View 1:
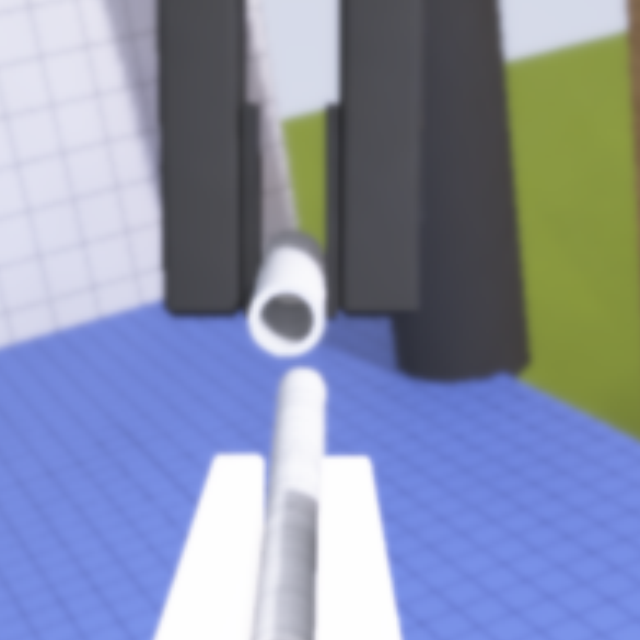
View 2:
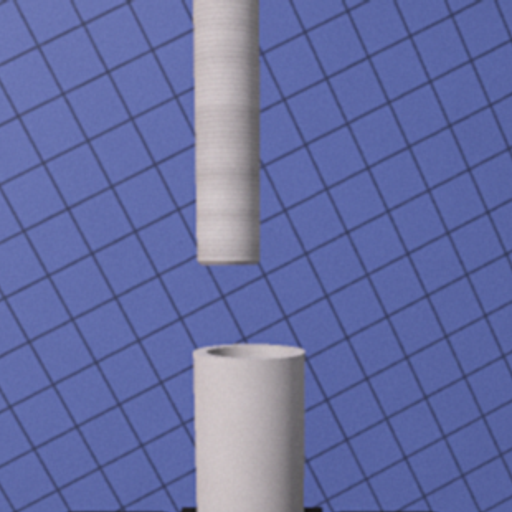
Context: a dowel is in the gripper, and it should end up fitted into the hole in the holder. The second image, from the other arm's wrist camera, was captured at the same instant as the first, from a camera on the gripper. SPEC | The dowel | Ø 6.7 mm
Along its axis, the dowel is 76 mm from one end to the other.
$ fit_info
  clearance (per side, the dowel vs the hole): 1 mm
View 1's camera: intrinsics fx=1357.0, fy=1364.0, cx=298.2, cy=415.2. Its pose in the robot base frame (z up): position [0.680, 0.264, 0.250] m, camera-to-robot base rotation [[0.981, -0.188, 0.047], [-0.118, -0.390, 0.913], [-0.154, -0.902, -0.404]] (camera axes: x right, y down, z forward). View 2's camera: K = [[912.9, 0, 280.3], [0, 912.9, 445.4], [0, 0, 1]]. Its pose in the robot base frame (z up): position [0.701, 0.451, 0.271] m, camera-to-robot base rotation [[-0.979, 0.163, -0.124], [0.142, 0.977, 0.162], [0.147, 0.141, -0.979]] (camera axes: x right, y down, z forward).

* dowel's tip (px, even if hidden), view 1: (301, 389)
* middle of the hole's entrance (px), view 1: (286, 319)
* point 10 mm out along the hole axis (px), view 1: (284, 337)
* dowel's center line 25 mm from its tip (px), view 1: (296, 455)
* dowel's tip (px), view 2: (228, 265)
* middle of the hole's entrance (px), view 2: (249, 351)
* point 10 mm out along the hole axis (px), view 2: (248, 248)
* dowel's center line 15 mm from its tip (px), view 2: (227, 116)
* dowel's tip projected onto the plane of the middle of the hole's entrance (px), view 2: (229, 341)
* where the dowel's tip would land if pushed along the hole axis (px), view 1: (302, 373)
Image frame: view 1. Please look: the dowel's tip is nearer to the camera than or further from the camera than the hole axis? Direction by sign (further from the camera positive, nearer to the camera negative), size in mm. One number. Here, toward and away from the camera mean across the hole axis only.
8
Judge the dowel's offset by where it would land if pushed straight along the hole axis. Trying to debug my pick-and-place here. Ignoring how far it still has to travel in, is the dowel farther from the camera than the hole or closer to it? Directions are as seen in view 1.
Farther
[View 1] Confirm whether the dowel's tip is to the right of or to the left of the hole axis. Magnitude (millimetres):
3 mm right
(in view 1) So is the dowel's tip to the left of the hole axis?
no
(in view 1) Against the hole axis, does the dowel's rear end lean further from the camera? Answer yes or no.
yes
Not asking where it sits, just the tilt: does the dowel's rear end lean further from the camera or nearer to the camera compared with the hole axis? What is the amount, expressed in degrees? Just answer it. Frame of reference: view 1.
2.2 degrees further
